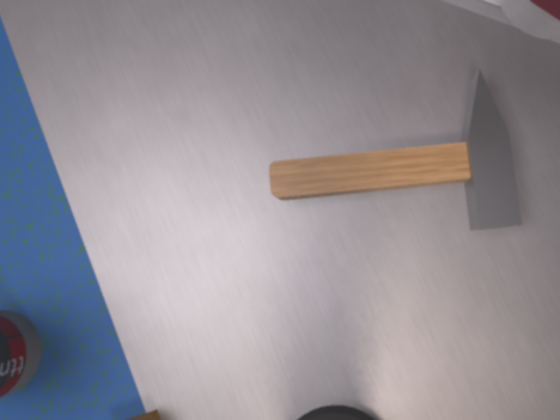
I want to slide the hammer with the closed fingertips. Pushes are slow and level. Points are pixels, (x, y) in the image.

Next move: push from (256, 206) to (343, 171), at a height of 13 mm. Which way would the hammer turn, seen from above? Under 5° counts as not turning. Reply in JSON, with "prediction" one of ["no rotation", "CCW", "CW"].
{"prediction": "CW"}
